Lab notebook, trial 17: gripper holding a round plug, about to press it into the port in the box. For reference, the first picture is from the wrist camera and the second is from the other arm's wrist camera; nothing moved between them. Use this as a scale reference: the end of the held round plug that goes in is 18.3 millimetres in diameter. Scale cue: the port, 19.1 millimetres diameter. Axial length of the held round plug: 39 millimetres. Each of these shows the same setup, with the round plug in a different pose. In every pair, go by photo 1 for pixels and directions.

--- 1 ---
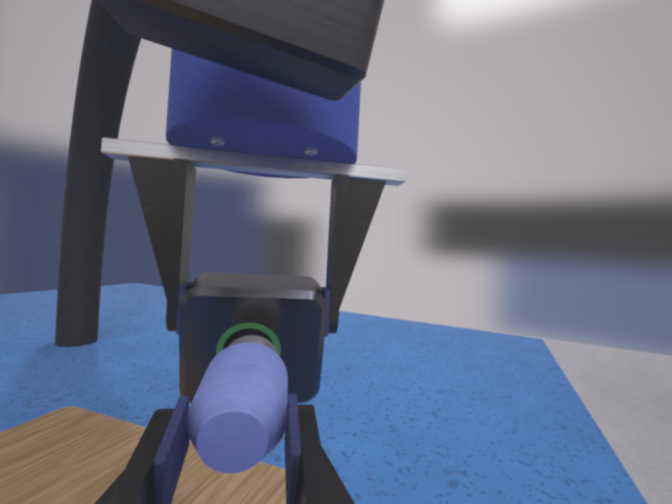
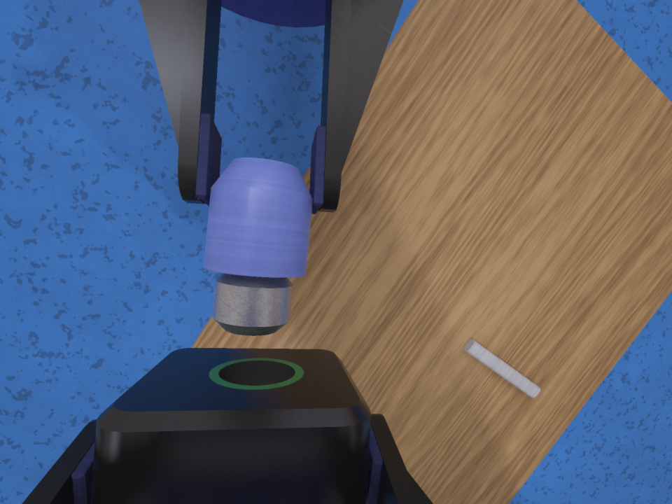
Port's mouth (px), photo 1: (248, 351)
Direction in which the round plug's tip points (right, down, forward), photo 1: [-0.13, -0.17, 0.98]

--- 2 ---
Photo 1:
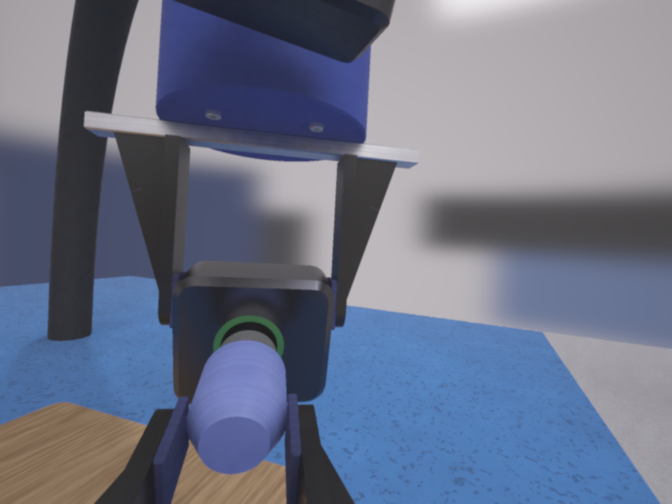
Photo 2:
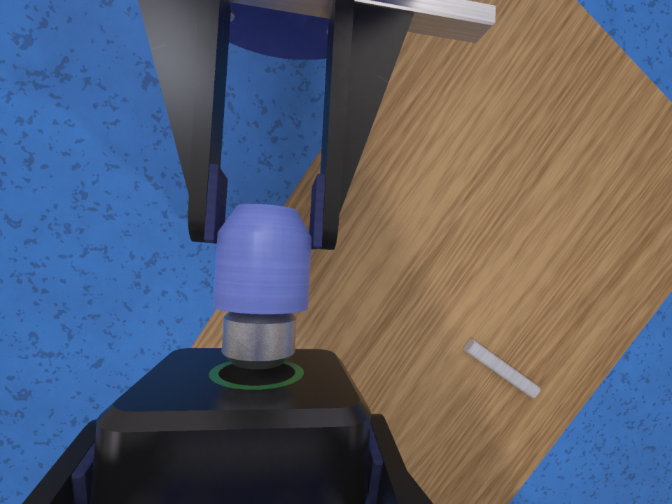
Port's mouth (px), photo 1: (249, 347)
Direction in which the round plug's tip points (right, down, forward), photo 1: [-0.17, -0.25, 0.96]

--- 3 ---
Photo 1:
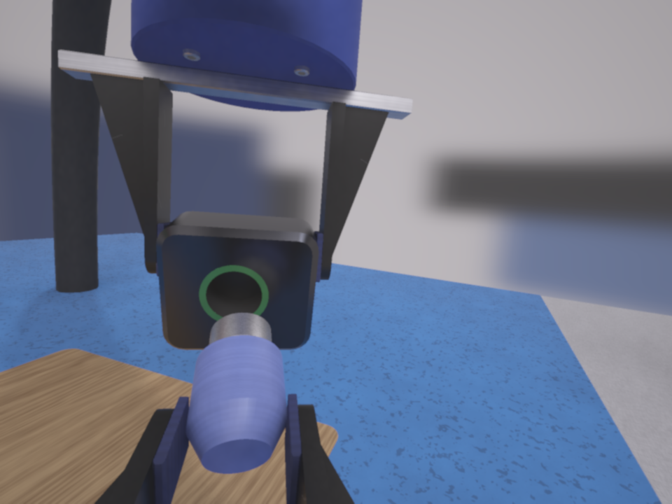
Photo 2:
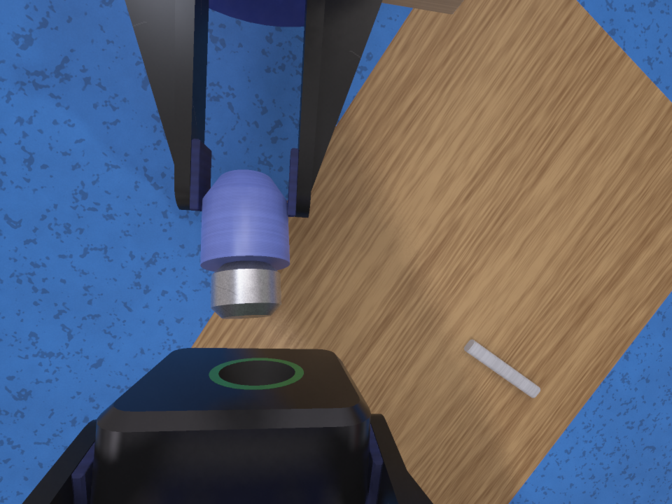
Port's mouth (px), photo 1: (234, 296)
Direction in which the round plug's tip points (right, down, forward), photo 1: [-0.20, -0.56, 0.80]

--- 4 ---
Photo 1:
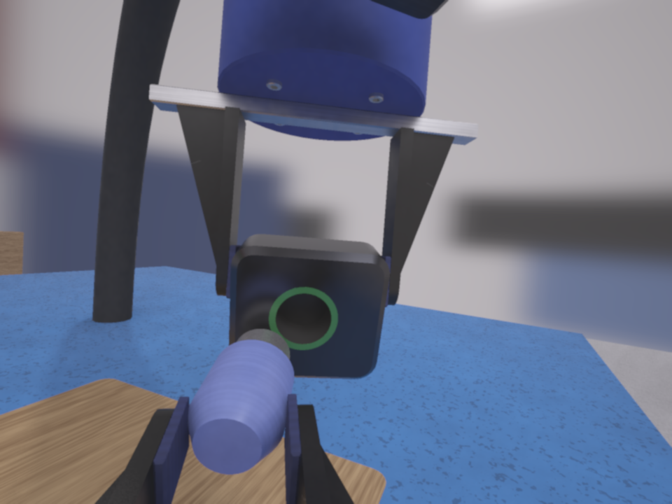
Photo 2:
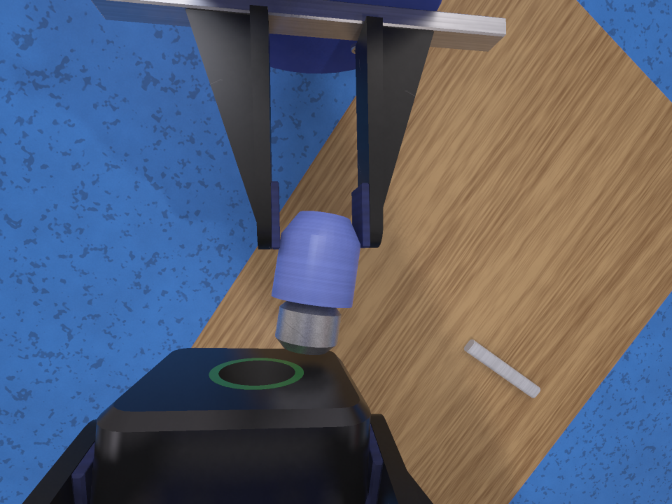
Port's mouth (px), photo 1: (303, 319)
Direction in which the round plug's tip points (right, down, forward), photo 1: [0.01, -0.27, 0.96]

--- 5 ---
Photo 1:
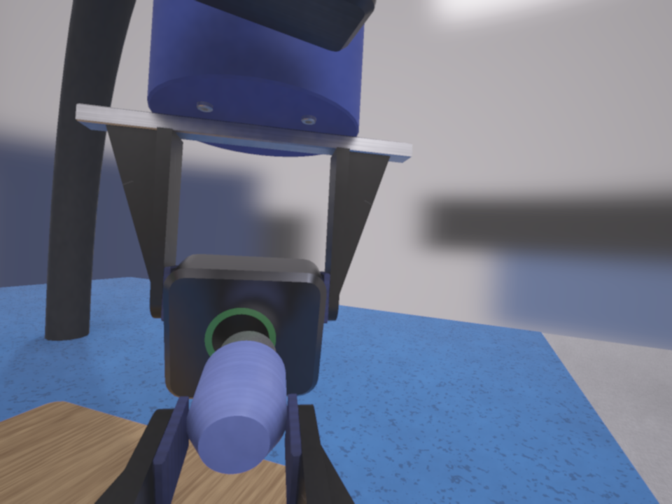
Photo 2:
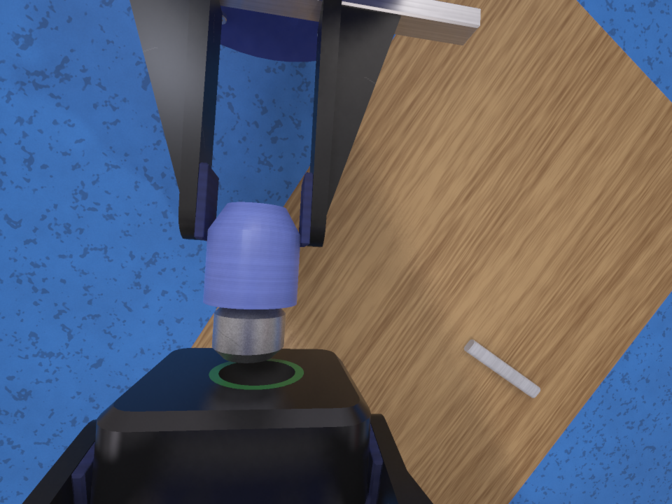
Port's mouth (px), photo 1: (241, 339)
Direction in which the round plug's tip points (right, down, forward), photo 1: [-0.17, -0.23, 0.96]

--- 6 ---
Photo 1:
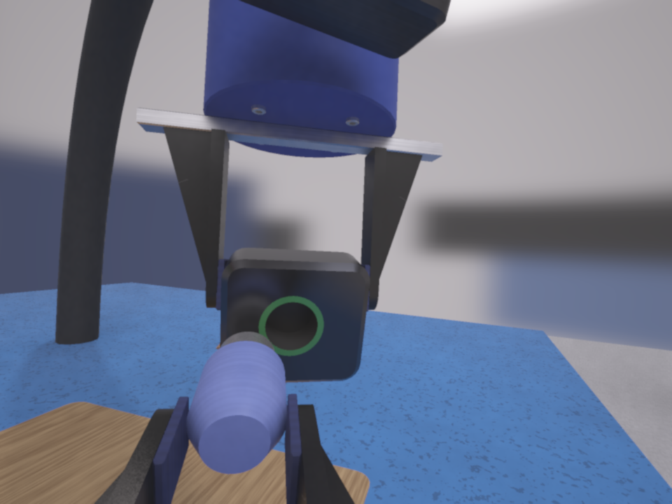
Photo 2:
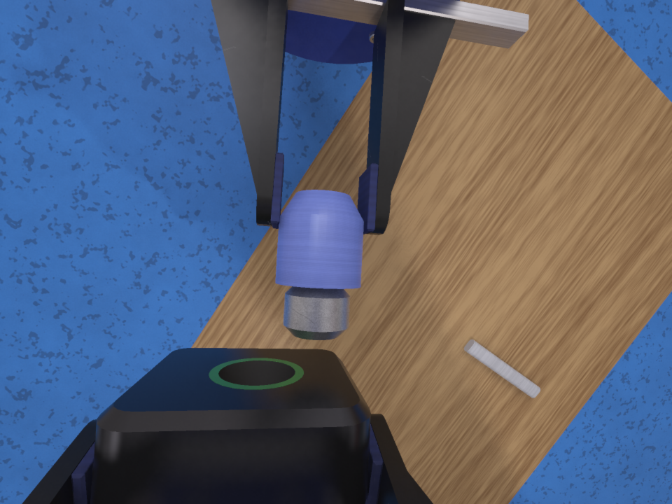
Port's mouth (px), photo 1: (291, 326)
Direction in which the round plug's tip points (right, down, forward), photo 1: [-0.18, -0.23, 0.96]
